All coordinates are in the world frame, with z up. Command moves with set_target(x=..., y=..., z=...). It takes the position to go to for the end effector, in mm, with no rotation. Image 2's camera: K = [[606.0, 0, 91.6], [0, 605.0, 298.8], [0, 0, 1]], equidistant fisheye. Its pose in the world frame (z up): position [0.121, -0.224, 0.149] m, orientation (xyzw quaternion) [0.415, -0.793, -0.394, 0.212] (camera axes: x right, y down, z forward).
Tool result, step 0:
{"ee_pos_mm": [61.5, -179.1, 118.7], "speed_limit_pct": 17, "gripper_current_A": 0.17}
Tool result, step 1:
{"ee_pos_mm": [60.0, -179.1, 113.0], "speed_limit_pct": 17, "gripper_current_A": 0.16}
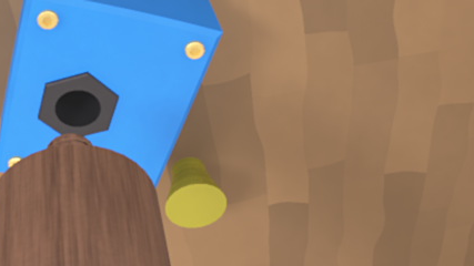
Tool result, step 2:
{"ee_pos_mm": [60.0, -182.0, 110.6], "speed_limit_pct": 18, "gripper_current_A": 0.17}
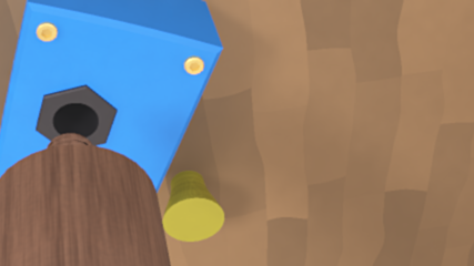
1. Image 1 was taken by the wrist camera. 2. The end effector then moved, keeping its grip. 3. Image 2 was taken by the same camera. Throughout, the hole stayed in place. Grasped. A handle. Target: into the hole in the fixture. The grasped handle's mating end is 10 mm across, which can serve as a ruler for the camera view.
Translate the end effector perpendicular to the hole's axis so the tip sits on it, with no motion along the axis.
set_target(x=50.0, y=-176.0, z=110.6)
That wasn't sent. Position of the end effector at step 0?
[61.5, -179.1, 118.7]
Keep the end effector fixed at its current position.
set_target(x=60.0, y=-182.0, z=110.6)
